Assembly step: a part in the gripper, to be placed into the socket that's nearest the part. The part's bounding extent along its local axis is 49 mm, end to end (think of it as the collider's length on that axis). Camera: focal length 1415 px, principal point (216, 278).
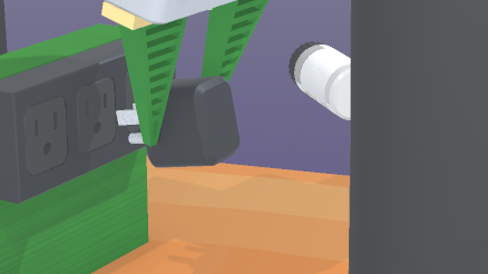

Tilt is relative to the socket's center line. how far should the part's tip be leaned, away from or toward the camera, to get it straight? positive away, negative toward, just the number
-3.6°
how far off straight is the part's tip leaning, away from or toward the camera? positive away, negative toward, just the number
+3.6°
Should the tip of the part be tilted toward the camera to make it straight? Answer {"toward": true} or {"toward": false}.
{"toward": true}
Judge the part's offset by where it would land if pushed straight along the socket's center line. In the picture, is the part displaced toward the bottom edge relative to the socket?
Yes
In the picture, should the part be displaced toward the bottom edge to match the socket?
No
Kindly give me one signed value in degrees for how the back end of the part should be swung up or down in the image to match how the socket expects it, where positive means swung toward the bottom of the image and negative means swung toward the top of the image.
+10.7°
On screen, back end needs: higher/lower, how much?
Lower, 10.7°
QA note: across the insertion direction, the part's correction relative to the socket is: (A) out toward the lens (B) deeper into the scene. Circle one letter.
A
